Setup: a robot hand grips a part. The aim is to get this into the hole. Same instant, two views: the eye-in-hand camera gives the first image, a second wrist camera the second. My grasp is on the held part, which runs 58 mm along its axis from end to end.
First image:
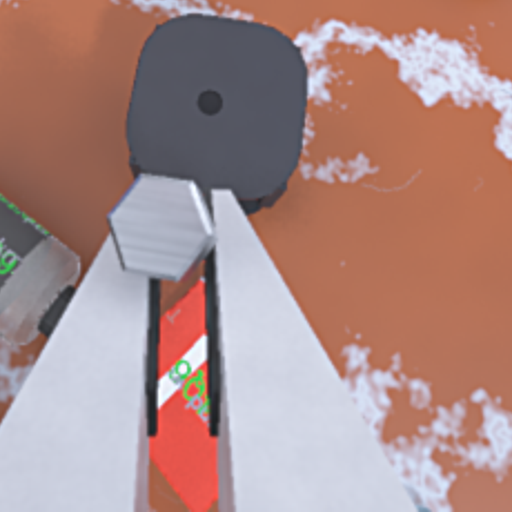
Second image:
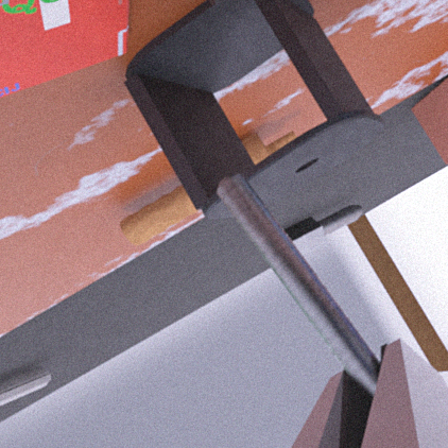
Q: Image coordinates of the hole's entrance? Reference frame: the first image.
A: (210, 102)

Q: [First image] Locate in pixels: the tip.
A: (209, 249)

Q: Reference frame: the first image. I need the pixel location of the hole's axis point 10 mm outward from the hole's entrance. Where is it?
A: (212, 88)

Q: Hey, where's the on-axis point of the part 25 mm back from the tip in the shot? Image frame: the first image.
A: (193, 242)

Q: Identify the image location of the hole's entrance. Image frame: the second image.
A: (307, 165)

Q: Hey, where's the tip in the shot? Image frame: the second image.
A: (227, 180)

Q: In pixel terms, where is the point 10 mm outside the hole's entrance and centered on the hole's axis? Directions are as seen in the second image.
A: (334, 211)

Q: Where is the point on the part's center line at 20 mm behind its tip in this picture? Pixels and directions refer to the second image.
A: (306, 287)

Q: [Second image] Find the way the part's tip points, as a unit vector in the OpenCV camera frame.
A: [-0.61, -0.77, 0.20]

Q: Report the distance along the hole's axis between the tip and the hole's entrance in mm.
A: 0.4 mm

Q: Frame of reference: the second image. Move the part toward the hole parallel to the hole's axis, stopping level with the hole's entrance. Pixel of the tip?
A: (226, 178)

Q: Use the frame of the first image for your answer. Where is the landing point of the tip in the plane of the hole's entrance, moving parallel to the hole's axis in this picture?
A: (209, 250)

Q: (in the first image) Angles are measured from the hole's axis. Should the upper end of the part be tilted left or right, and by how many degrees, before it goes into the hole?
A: Right, 8 degrees

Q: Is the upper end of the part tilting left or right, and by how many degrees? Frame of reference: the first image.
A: Left, 8 degrees

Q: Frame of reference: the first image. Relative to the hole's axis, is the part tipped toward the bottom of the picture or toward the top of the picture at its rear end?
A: Down

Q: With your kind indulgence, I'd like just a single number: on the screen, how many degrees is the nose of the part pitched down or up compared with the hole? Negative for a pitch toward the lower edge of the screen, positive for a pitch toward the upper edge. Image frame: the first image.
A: +2°

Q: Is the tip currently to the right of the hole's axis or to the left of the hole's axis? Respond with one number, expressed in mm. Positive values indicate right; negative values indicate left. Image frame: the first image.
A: -0.5

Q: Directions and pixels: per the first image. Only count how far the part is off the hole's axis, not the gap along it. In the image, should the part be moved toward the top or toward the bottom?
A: Top
